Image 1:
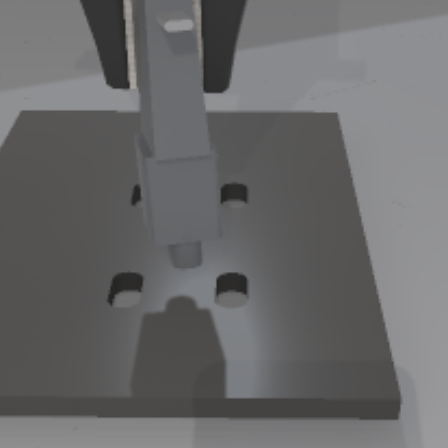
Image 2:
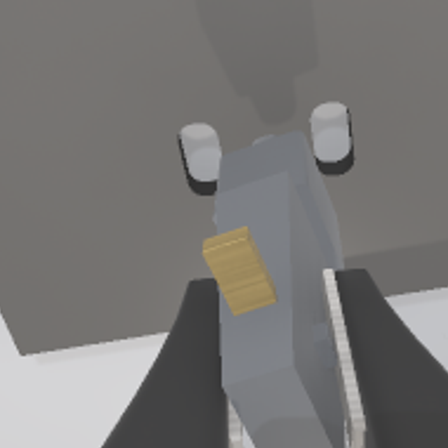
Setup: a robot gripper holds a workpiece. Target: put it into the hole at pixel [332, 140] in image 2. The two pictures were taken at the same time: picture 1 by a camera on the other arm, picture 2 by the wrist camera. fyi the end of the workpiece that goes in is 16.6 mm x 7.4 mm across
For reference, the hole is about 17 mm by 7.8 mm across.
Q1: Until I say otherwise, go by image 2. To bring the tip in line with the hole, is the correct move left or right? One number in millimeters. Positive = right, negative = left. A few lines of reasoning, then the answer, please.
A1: Tip at (279, 171), hole at (332, 140)
Gap along the axis ≈ 8.9 mm
Pushed straight in, it lands at (275, 147)
Its miss has a component of 57.6 px left
Scale that way ≈ 5.04 px/mm
Offset = 57.6 / 5.04 = 11.4 mm
Answer: 11.4
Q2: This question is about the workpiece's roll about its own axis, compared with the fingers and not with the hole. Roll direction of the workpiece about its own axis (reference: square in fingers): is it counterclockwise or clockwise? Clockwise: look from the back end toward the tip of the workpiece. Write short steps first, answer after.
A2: Across its tip, its midline runs from (261, 177) to (296, 165)
Square in the fingers, that would run from (260, 172) to (297, 171)
So it's rolled about 19° counterclockwise
Answer: counterclockwise
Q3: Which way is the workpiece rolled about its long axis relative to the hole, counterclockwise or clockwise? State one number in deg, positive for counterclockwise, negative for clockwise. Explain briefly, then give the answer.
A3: Across its tip, its midline runs from (261, 177) to (296, 165)
Matched to the hole, that would run from (260, 174) to (297, 169)
So it's rolled about 12° counterclockwise
Answer: 12
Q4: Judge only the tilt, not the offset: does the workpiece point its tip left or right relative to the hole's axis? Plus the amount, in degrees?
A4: right, 3°
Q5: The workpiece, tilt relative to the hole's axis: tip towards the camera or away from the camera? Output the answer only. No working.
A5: away
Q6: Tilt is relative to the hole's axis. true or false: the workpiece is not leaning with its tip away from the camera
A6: false
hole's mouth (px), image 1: (231, 289)
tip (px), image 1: (184, 256)
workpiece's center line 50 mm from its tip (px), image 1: (164, 29)
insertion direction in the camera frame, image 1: [0.00, 0.76, 0.64]
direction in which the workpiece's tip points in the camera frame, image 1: [0.05, 0.83, 0.56]
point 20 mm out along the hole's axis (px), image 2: (347, 197)
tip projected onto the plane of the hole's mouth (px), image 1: (185, 288)
